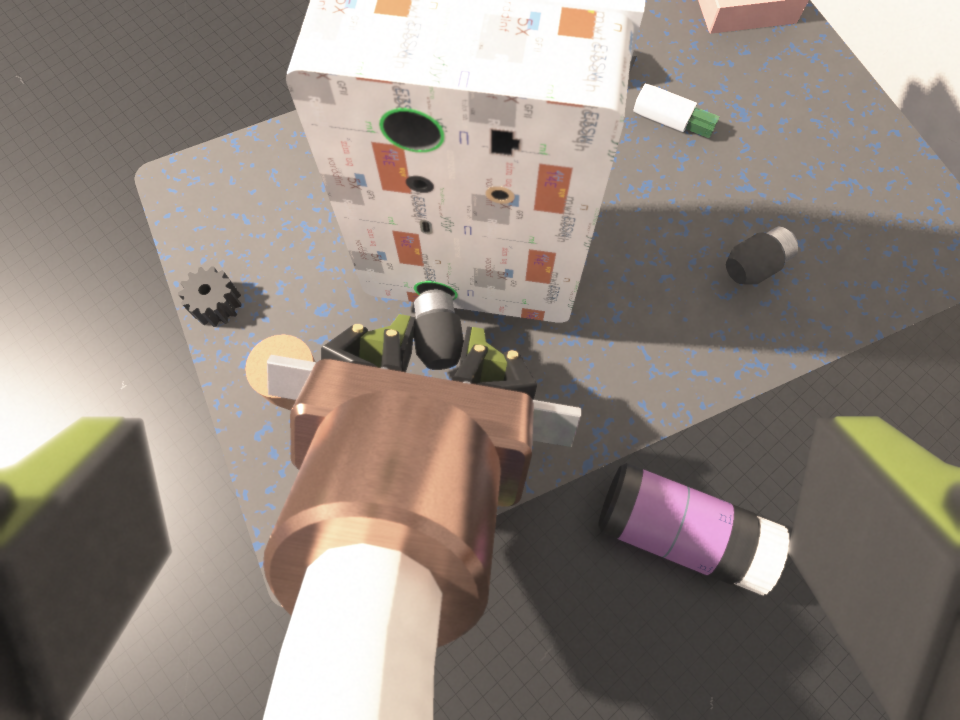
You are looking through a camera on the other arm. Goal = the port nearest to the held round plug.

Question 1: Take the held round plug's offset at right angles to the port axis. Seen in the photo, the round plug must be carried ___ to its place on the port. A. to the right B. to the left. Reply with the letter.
A

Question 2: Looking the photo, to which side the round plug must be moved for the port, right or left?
Right

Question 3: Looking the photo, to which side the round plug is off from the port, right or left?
Left

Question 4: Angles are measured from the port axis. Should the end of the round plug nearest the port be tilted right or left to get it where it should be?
right
